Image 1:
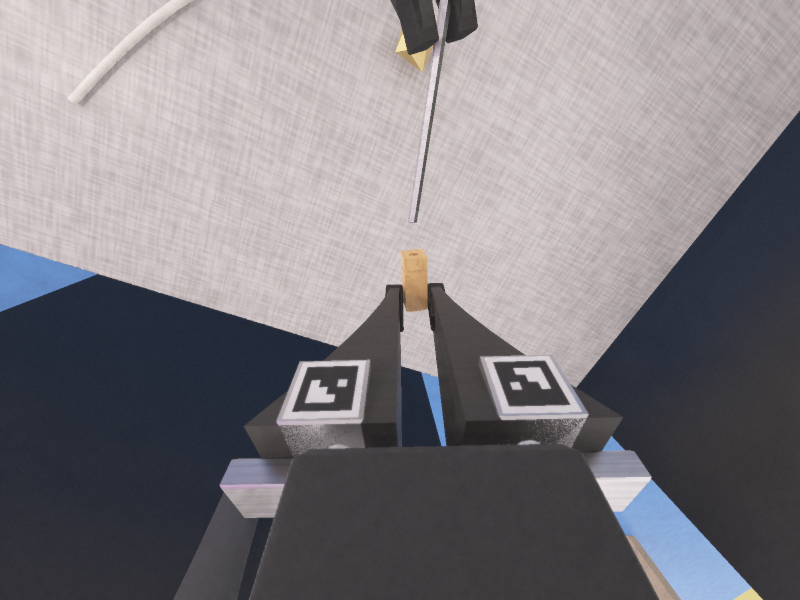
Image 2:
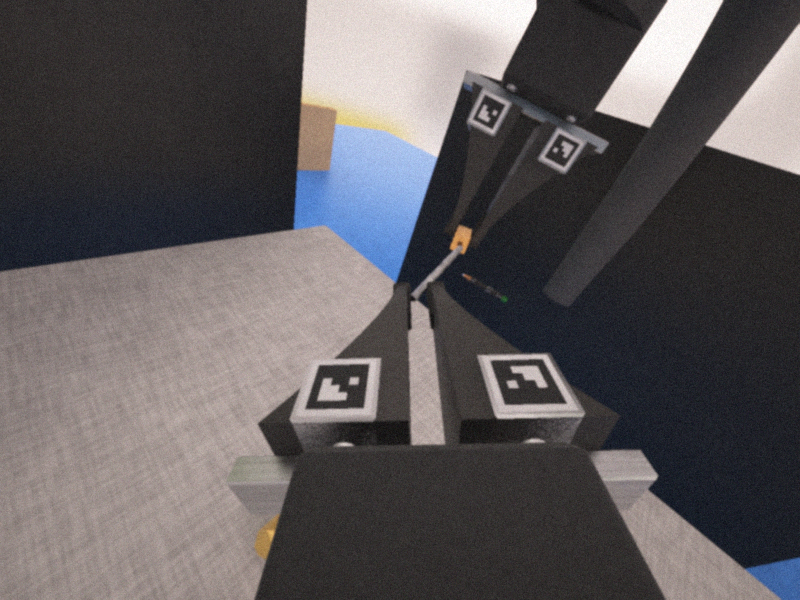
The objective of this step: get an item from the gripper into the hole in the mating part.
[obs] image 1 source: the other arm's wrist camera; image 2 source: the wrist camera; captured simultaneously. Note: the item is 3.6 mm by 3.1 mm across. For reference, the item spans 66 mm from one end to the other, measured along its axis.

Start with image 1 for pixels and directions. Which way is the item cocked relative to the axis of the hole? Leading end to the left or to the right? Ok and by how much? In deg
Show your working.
Leading end at (412,222)
50 mm back along its center line: (436,61)
If it were straight, that would be at (407,53)
The difference has a component of 29.8 px to the right
At about 3.28 px/mm, that's 29.8 / 3.28 = 9.1 mm
Its back end leans asin(9.1 / 50) = 10° that way, so its leading end points to the left
=> Left, 10°
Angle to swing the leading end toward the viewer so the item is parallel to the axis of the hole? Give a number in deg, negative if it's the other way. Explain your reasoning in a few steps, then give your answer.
If it were straight, the item would be seen about 75° from end-on
It's seen about 83° from end-on
Its back end leans 83 - 75 = 8° away from the viewer, so its leading end points toward the viewer
=> -8
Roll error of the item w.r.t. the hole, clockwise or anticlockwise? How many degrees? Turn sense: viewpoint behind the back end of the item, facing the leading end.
Can't tell exactly from this view: probably between 9° clockwise and 33° anticlockwise. I'd look again from closer, or from another side.
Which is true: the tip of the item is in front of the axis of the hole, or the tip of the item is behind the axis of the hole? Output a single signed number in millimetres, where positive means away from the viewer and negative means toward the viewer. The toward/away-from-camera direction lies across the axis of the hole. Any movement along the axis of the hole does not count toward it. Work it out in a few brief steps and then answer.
Image 1: leading end at (412,222), hole at (413,253)
Image 2: leading end at (460,247), hole at (459,244)
Let g be the gap along the axis, d the offset away from image 1's camera, and s the offset to the right in image 1
s ≈ -0.2 mm
In image 1 it looks 11.8 mm out along the axis: 0.94 g + 0.35 d = 11.8
In image 2 it looks 1.9 mm out along the axis: 0.3 g + 0.91 d - 0.28 s = 1.9
Solving: g = 13.4 mm, d = -2.4 mm
=> -2.4
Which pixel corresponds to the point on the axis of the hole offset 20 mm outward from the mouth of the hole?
(412,203)
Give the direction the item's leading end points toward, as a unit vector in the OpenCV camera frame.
[-0.14, 0.92, 0.37]
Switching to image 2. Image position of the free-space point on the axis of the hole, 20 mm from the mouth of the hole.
(457,254)
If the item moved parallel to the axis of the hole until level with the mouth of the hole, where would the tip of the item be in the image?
(462,241)
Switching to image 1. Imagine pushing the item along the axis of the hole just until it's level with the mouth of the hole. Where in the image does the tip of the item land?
(413,255)
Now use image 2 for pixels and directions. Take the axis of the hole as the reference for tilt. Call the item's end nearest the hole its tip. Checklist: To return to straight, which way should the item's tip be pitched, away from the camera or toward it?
The tip should be pitched 4° away from the camera.
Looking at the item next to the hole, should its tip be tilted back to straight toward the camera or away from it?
Its tip should be tilted back away from the camera.
